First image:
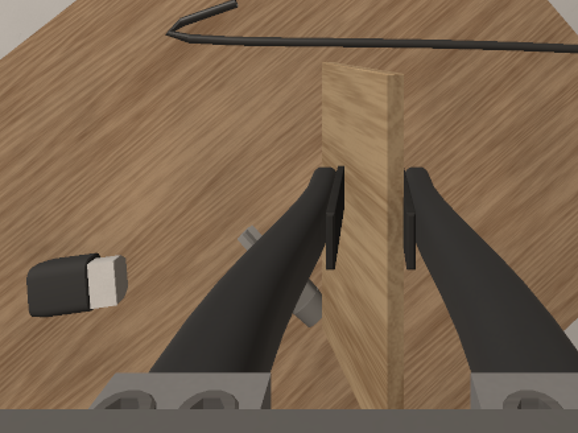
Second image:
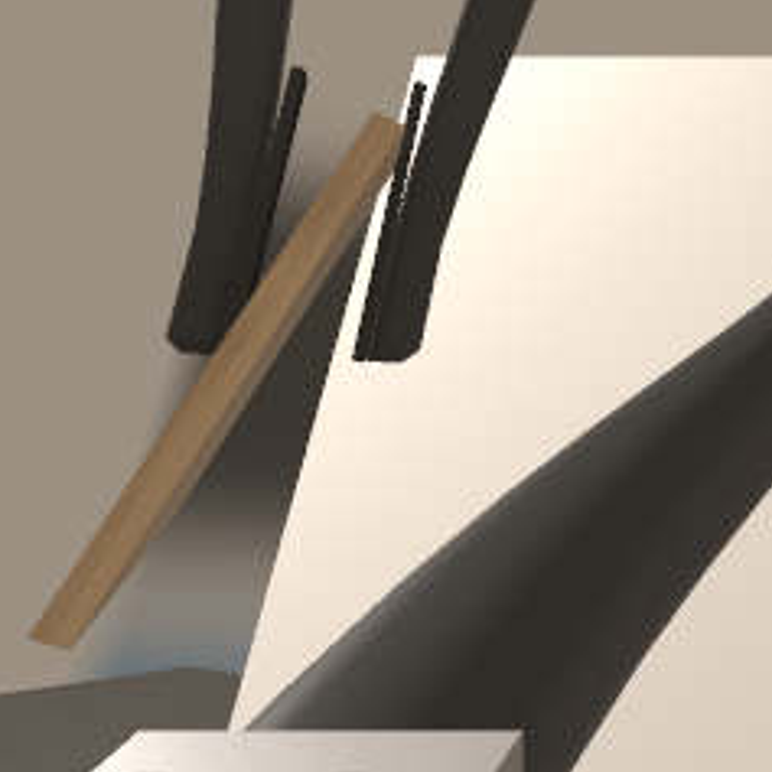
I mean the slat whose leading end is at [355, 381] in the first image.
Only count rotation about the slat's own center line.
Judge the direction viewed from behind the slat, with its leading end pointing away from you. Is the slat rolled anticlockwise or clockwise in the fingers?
Anticlockwise
